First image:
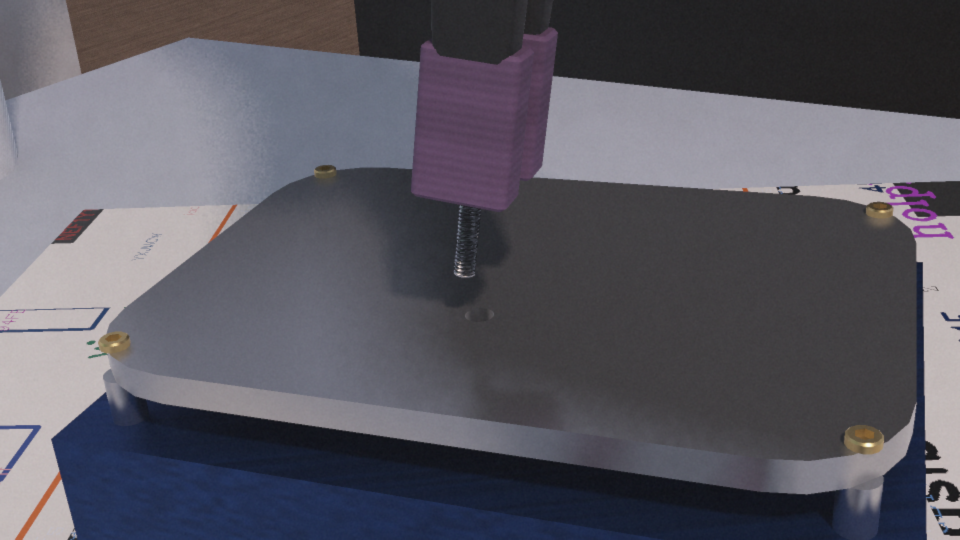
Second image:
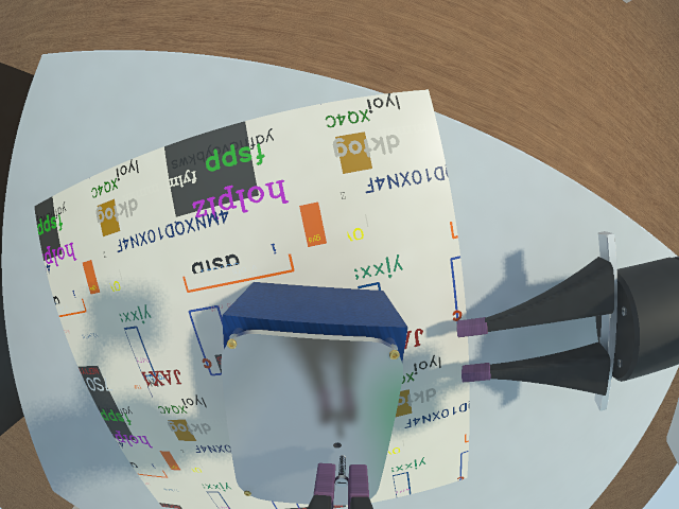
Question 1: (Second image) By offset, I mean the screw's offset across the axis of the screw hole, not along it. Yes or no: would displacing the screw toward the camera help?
Yes
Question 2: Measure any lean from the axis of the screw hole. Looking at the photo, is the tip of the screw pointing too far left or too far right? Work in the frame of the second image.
It's pointing too far right.
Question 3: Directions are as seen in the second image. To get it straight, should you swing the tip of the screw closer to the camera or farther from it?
closer
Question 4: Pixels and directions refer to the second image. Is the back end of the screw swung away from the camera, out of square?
No
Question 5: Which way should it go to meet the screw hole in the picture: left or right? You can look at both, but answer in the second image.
Left
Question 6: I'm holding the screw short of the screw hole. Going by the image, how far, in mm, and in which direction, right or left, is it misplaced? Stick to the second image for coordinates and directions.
2.1 mm, right
